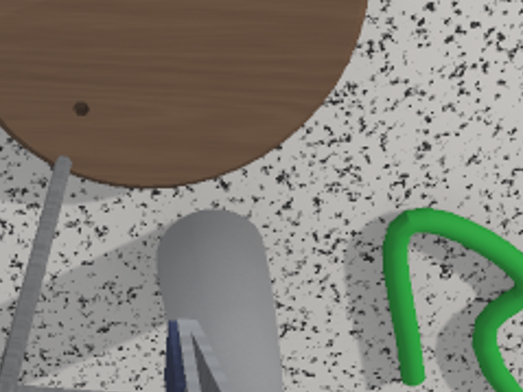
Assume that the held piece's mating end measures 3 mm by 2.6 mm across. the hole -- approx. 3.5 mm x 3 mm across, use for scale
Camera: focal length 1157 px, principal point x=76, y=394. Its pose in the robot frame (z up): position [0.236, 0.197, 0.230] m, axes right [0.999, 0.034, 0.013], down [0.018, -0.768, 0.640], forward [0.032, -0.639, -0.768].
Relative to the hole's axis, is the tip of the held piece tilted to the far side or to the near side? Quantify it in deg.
1° to the far side

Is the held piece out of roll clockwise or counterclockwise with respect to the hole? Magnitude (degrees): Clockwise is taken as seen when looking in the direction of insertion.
Unclear from this view: probably between 31° clockwise and 6° counterclockwise. A closer look or another angle would help.

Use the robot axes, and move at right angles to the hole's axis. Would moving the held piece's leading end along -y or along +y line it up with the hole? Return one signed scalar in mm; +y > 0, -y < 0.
-4.7
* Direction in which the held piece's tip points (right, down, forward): [0.12, -0.63, 0.77]
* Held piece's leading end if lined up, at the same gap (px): x=83, y=185

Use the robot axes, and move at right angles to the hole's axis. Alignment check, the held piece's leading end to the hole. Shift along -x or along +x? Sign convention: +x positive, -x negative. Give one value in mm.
3.7

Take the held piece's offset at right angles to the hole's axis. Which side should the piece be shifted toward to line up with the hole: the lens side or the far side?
the far side
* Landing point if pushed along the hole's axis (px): x=63, y=87
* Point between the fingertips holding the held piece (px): x=80, y=348

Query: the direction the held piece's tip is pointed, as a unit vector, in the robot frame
[0.13, 0.00, -0.99]
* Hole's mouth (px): x=80, y=109

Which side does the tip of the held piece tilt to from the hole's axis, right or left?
Right

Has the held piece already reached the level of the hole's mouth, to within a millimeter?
No
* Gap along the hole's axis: 30.9 mm
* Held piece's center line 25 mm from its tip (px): x=44, y=235
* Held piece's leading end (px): x=63, y=162
